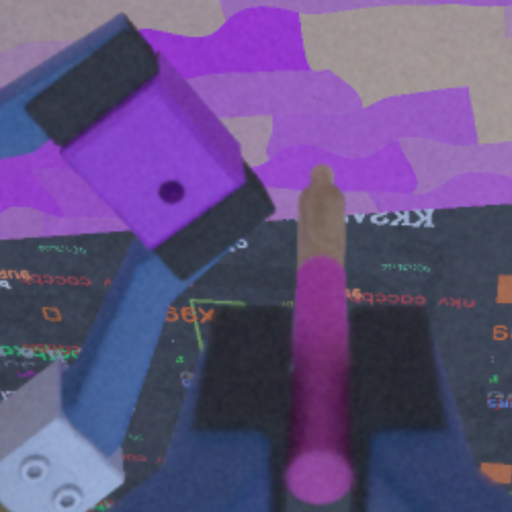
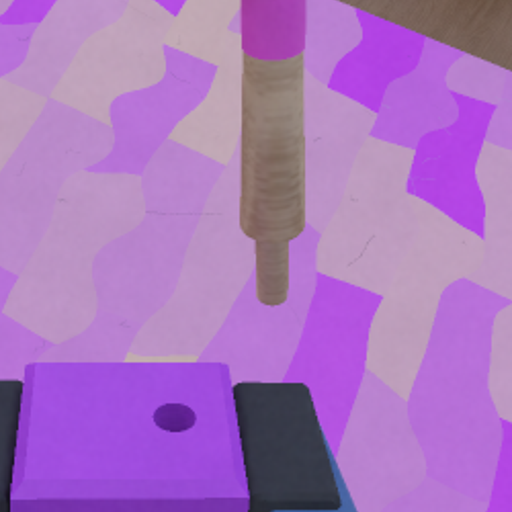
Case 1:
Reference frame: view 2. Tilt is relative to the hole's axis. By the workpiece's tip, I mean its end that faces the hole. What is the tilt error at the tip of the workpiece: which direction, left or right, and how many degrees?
Right, 4°
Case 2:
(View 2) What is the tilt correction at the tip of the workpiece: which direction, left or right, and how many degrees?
Left, 4°
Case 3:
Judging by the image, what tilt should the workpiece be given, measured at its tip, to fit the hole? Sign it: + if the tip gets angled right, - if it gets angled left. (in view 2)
-4°
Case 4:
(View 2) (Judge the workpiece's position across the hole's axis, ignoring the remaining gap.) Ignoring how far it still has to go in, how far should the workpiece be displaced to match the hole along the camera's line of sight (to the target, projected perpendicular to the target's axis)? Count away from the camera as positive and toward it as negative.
-21.5 mm
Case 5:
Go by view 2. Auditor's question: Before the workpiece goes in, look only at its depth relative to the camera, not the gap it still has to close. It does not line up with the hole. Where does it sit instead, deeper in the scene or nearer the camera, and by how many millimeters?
Deeper in the scene, 21.5 mm
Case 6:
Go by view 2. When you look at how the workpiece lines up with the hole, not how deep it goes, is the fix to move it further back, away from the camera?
No
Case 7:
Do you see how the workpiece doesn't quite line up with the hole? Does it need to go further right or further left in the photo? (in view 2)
It needs to go further left.
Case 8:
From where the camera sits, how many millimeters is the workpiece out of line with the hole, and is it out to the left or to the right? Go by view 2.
9.2 mm, to the right
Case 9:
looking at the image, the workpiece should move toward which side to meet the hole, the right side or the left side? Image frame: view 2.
the left side
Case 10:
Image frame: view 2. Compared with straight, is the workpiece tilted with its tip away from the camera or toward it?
It's tilted with its tip away from the camera.
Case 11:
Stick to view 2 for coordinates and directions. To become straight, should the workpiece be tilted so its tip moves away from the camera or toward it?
It should be tilted so its tip moves toward the camera.
